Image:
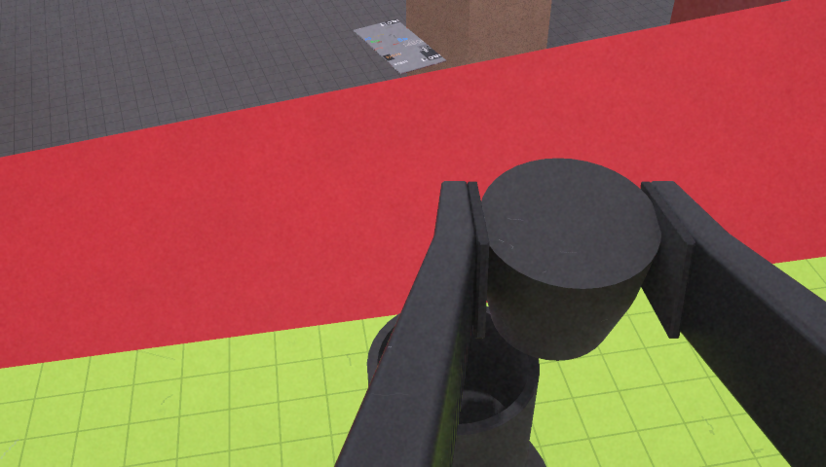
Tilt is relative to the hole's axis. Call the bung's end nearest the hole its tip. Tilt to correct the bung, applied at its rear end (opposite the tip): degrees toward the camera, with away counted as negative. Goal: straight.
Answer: -6°
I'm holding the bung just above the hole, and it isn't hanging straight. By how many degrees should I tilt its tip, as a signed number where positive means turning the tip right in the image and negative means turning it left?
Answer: 2°
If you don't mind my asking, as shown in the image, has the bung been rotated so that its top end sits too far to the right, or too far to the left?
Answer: Its top end sits 2° too far to the right.
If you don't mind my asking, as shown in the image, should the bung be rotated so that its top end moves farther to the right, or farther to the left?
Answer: Its top end should move 2° farther to the left.
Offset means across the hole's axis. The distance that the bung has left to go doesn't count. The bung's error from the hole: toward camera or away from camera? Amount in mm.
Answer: Away from camera, 8.9 mm.
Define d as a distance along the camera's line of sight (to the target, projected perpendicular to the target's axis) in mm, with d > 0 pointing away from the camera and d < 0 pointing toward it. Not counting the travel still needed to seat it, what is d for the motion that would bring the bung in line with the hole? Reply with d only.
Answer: -8.9
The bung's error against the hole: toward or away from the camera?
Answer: Away
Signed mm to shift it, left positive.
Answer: 17.9 mm
